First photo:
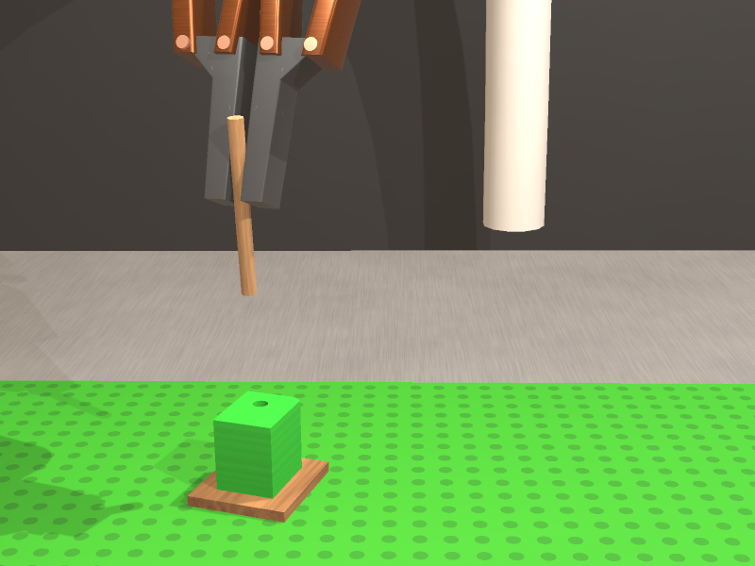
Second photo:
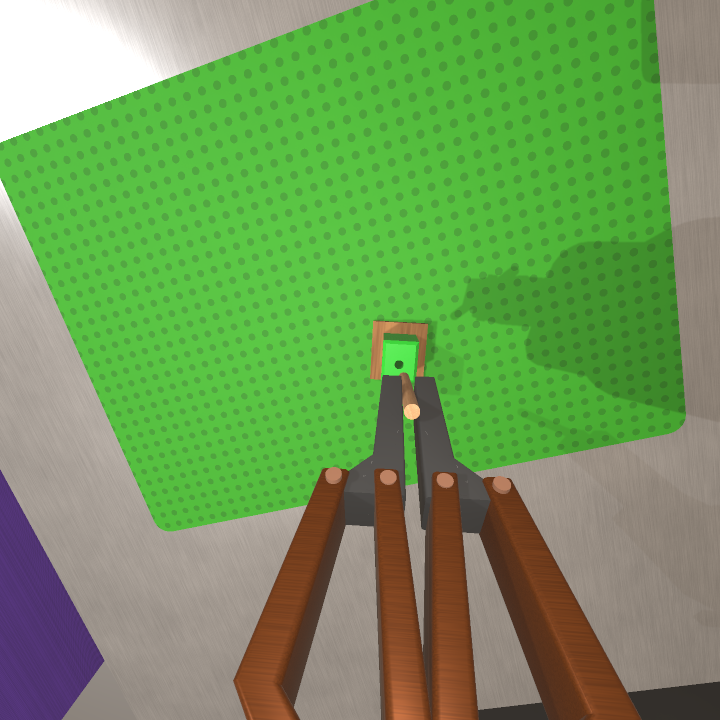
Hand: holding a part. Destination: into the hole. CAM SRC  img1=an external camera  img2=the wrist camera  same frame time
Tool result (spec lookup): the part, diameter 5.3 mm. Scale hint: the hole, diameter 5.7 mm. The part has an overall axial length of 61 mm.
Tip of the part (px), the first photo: [249, 293]
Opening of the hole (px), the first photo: [260, 403]
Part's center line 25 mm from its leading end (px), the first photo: [243, 224]
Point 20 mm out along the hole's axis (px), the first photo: [258, 351]
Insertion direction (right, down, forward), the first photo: [0.00, 0.96, 0.28]
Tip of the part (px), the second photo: [403, 377]
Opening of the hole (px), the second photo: [399, 364]
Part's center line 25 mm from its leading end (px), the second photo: [406, 388]
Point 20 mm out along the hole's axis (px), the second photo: [400, 373]
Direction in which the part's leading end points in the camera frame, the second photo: [0.08, -0.13, 0.99]
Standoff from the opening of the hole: 42.6 mm
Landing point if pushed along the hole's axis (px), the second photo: [400, 357]
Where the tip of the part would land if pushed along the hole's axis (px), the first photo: [253, 408]
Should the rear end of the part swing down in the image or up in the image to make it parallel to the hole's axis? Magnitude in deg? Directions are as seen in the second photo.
6° down
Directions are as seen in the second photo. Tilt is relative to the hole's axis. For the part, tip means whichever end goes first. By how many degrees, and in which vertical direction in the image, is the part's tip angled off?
6° down
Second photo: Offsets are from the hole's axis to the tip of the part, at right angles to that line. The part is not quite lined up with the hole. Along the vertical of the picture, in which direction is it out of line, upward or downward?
Upward
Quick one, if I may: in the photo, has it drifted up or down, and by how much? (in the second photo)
Up, 4.3 mm
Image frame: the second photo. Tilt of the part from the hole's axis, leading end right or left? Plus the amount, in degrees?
0°
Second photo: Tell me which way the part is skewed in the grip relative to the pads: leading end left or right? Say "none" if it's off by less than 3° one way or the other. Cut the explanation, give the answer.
none
